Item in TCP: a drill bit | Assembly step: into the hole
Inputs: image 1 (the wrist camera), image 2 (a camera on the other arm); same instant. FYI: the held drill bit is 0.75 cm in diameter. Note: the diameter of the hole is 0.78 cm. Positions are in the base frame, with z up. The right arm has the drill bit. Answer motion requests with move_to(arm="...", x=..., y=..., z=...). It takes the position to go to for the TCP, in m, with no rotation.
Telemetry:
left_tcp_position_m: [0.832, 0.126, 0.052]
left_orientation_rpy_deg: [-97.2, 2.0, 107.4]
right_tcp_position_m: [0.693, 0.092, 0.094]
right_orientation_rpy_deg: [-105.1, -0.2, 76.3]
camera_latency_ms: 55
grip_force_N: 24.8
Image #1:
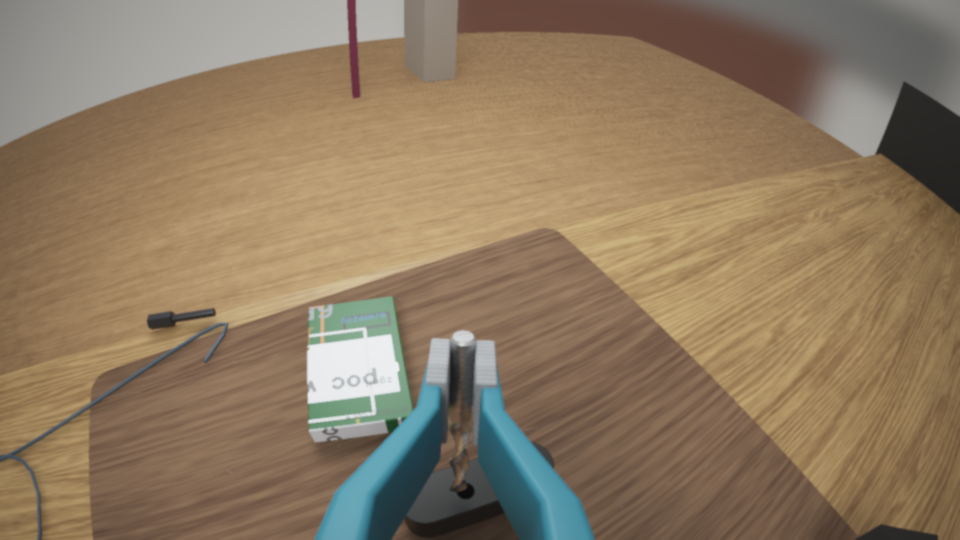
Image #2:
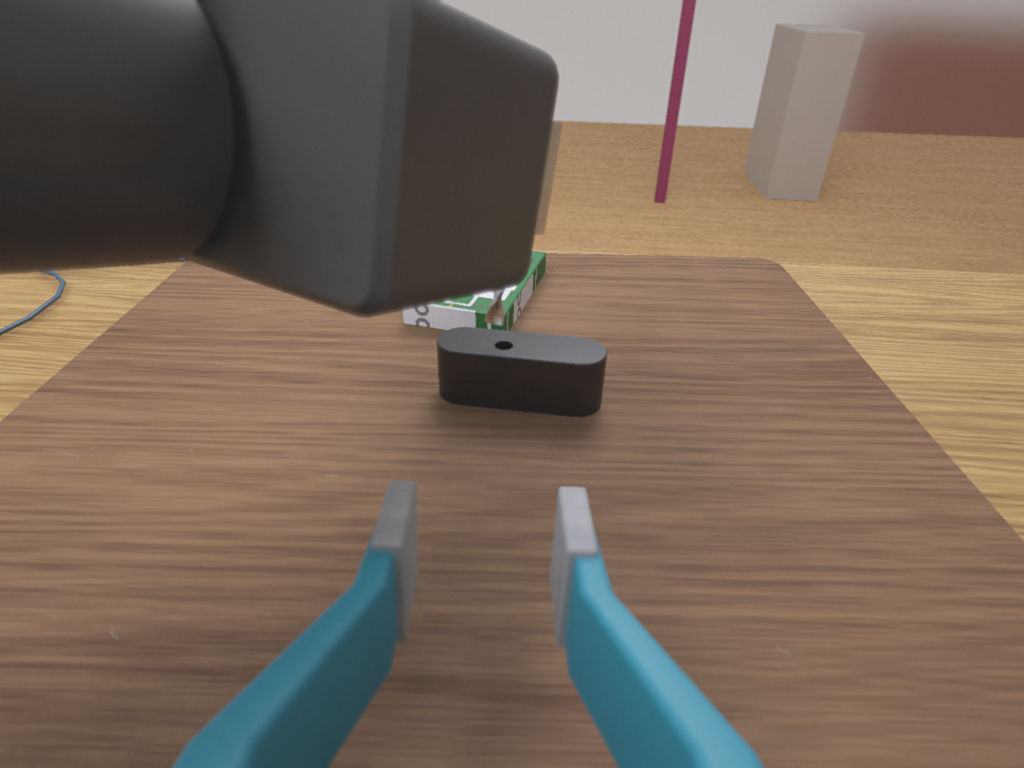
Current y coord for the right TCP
0.092 m
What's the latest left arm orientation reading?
[-97.2, 2.0, 107.4]
